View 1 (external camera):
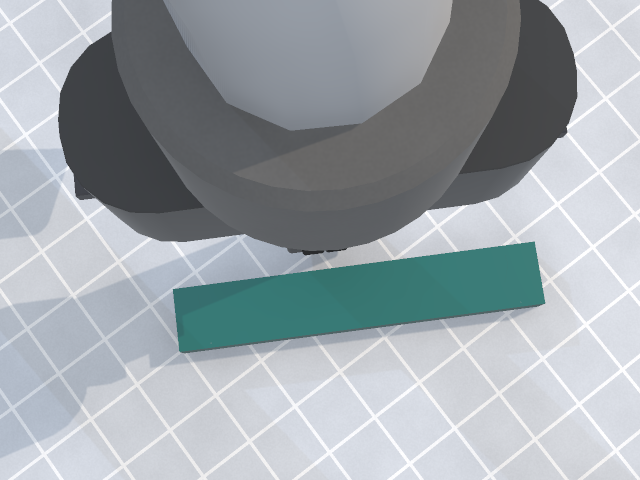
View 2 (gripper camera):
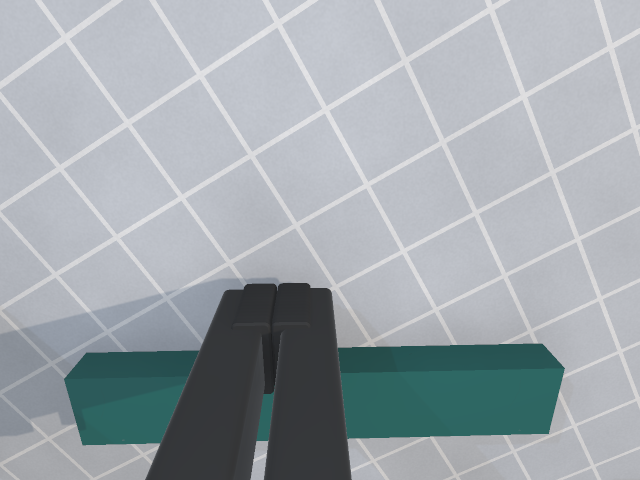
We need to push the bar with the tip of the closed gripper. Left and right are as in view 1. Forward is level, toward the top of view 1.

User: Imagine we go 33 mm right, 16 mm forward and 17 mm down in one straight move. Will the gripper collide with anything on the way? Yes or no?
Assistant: Yes
